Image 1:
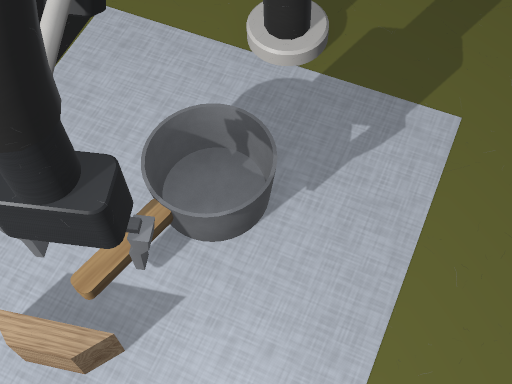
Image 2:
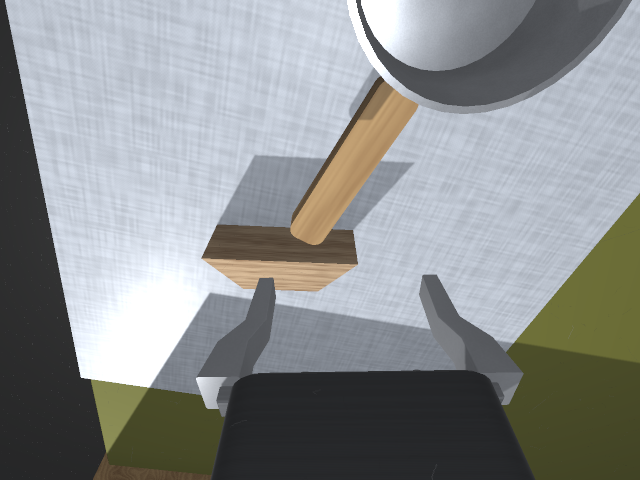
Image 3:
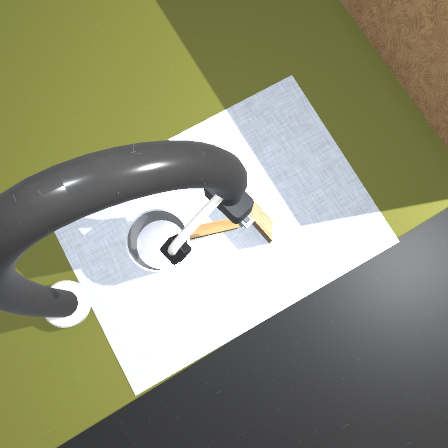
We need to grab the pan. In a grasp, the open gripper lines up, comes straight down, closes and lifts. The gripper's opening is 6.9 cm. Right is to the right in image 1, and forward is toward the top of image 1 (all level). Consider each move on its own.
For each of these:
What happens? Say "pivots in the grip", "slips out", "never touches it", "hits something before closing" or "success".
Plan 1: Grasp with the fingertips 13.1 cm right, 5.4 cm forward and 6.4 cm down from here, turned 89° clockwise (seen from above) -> hits something before closing
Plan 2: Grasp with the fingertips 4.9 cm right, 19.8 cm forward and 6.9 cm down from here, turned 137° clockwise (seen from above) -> never touches it
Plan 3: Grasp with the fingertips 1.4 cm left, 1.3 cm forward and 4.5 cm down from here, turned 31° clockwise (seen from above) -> never touches it
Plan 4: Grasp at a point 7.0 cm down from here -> pivots in the grip
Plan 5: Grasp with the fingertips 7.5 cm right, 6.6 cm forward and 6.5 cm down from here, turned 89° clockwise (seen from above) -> success
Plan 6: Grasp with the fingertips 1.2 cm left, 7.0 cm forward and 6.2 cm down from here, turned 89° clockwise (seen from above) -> hits something before closing
